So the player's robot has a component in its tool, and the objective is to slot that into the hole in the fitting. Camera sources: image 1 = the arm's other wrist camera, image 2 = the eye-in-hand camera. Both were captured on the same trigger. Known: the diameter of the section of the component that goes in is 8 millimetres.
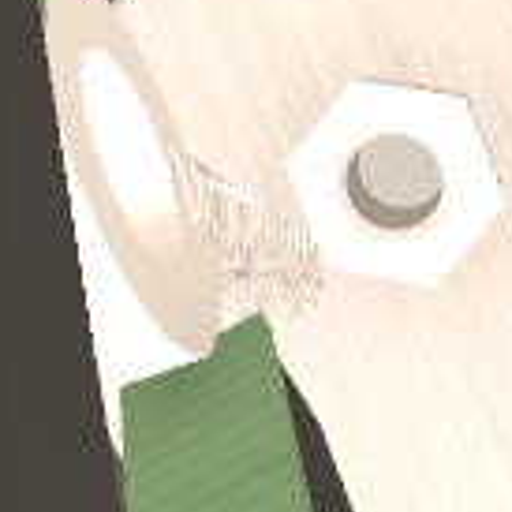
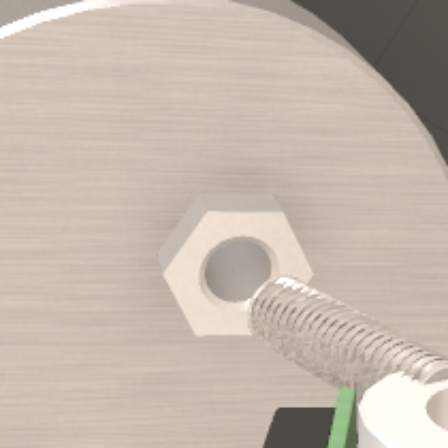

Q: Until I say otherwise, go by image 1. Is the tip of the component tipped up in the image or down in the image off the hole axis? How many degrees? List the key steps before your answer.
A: Tip at x=278, y=278
30 mm back along its center line: x=142, y=195
If it were straight, that would be at x=234, y=343
The difference has a component of 140.1 px up in the image
At about 15.6 px/mm, that's 140.1 / 15.6 = 9.0 mm
Its rear end leans asin(9.0 / 30) = 17° that way, so its tip points down in the image
Final answer: down, 17 degrees
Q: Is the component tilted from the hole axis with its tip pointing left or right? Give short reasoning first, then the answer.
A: Tip at x=278, y=278
30 mm back along its center line: x=142, y=195
If it were straight, that would be at x=234, y=343
The difference has a component of 95.8 px left
At about 15.5 px/mm, that's 95.8 / 15.5 = 6.2 mm
Its rear end leans asin(6.2 / 30) = 12° that way, so its tip points right
Final answer: right
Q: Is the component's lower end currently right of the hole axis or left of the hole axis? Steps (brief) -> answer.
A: Tip at x=278, y=278, hole at x=394, y=182
Gap along the axis ≈ 30.7 mm
Pushed straight in, it lands at x=310, y=231
Its miss has a component of 84.2 px left
Scale that way ≈ 11.1 px/mm
Offset = 84.2 / 11.1 = 7.6 mm
Final answer: left
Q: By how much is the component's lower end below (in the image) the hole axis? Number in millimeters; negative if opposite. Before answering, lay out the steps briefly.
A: Tip at x=278, y=278, hole at x=394, y=182
Gap along the axis ≈ 30.7 mm
Pushed straight in, it lands at x=310, y=231
Its miss has a component of 51.2 px down in the image
Scale that way ≈ 10.99 px/mm
Offset = 51.2 / 10.99 = 4.7 mm
Final answer: 4.7
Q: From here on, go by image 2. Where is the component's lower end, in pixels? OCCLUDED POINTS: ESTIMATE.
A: x=276, y=308
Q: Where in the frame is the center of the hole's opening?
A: x=239, y=274
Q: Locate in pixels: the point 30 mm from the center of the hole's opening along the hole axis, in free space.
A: x=282, y=379
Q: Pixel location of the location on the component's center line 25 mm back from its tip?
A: x=415, y=388
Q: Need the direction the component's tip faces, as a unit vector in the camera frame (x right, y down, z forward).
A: [-0.62, -0.15, 0.77]
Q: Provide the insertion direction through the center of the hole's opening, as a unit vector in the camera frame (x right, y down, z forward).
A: [-0.30, -0.23, 0.93]
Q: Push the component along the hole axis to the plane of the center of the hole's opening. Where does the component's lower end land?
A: x=233, y=211
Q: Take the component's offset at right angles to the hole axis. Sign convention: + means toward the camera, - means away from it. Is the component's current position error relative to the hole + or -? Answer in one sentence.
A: The error is +.
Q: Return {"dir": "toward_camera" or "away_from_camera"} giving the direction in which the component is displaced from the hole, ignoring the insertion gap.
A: {"dir": "toward_camera"}
